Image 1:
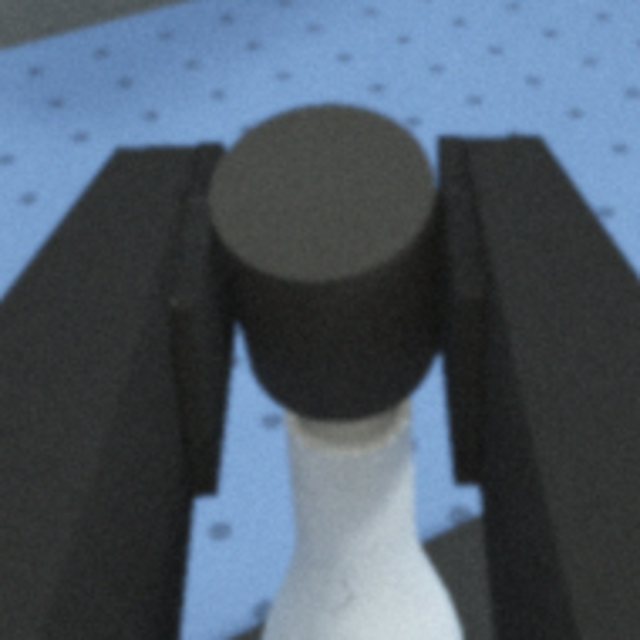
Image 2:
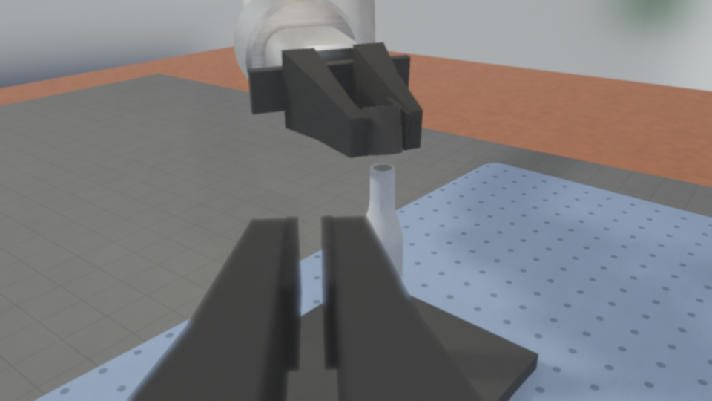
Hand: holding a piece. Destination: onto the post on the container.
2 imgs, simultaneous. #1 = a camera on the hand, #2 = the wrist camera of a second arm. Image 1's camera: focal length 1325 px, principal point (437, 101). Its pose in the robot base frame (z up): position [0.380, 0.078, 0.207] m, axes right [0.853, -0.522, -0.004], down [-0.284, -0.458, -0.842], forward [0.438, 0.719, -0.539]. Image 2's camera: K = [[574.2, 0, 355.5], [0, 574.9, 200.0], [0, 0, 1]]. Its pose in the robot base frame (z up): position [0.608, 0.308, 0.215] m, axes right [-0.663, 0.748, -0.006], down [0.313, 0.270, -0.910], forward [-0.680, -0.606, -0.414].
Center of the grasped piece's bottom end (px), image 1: (343, 336)
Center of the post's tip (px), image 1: (347, 404)
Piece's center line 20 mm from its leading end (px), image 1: (323, 194)
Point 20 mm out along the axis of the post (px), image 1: (338, 226)
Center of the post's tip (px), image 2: (382, 167)
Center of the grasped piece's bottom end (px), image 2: (383, 153)
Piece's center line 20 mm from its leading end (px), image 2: (381, 108)
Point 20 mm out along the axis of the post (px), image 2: (383, 125)
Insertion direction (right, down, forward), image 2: [0.01, 0.91, 0.41]
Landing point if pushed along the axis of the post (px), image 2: (383, 168)
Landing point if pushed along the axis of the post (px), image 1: (346, 396)

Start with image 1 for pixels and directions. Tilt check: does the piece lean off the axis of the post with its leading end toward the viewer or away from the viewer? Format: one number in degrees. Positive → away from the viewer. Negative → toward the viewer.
15.2

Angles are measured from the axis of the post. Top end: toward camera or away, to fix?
away

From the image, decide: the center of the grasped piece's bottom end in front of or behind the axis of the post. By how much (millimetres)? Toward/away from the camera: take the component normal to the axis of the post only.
Behind, 1.0 mm

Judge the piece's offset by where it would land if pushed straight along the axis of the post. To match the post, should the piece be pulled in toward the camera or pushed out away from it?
Pulled in

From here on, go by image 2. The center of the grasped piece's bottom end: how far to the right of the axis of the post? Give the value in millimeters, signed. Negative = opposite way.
0.5

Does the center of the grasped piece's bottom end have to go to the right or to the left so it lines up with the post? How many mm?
Left, 0.5 mm

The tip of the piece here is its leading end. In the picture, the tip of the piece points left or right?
right
